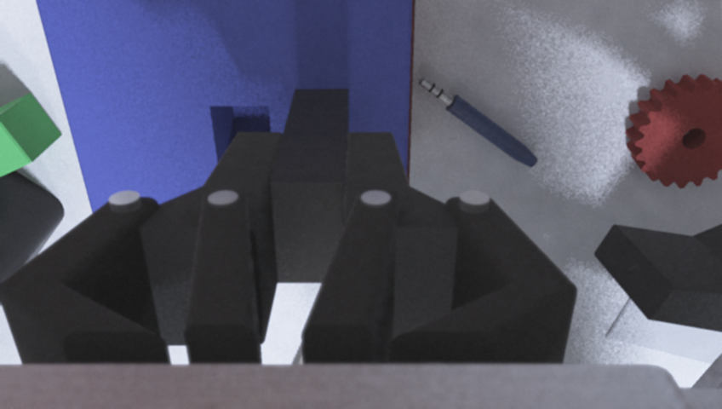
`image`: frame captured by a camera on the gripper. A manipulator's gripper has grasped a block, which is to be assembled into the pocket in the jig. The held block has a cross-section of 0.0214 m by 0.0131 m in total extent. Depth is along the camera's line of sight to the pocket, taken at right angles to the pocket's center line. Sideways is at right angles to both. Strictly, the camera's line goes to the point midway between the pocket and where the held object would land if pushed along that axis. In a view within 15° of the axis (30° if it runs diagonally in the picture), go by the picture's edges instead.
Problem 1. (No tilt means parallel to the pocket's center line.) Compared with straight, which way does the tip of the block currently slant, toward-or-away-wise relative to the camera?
Away from the camera
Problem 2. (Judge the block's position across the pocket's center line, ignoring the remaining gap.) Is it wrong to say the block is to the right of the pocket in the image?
No
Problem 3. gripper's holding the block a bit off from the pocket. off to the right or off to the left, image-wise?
to the right
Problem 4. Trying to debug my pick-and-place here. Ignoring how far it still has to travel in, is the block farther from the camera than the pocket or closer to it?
Closer
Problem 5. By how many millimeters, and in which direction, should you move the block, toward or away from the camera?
17.2 mm away from the camera
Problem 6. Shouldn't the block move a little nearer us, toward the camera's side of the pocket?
No
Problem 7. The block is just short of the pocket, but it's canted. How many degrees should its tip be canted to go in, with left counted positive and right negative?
-2°
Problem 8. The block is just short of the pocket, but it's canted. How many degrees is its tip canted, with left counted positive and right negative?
+2°
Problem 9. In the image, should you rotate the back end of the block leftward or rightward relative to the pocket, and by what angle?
Leftward, 2°
